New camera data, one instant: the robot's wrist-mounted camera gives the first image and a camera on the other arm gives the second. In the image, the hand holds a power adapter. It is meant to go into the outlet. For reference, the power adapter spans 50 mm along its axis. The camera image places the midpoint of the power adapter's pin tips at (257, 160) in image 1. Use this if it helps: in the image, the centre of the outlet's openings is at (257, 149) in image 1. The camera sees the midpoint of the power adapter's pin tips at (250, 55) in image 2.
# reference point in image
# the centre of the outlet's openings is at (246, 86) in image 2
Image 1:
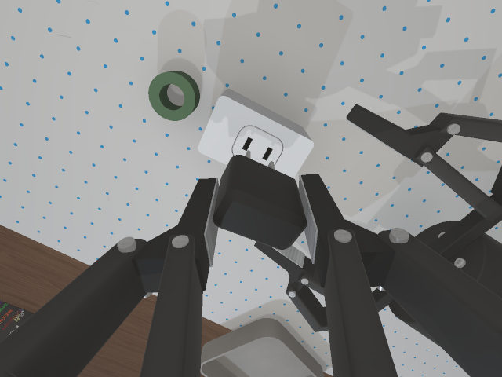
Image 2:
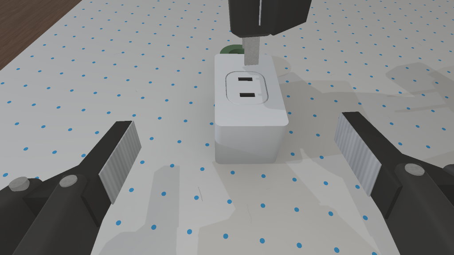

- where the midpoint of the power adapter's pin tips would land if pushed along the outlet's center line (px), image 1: (257, 149)
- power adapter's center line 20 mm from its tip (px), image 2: (250, 14)
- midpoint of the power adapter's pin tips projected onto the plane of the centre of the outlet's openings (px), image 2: (246, 86)
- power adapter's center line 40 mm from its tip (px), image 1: (259, 210)
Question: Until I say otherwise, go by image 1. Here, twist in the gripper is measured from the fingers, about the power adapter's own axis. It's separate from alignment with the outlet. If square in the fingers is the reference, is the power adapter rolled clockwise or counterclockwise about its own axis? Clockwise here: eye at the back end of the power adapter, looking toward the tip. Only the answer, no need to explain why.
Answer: clockwise
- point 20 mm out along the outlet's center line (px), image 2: (250, 53)
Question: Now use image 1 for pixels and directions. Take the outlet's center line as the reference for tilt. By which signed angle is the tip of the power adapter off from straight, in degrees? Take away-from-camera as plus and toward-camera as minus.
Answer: -6°
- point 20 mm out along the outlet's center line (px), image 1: (257, 161)
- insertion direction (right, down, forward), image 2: [-0.04, 0.65, 0.76]
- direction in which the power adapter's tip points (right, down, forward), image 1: [0.01, -0.54, 0.84]
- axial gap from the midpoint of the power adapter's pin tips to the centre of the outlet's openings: 18.7 mm
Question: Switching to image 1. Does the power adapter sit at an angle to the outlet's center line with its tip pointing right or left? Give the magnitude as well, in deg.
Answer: 0°
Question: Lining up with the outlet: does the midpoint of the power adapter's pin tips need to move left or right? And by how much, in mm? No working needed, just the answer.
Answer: 0.0 mm
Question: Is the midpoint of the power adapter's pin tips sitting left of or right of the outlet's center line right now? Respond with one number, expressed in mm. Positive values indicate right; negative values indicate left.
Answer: 0.0
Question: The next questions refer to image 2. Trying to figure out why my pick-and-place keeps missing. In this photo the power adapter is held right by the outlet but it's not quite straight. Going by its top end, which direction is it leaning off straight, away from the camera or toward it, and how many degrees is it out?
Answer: Toward the camera, 4°
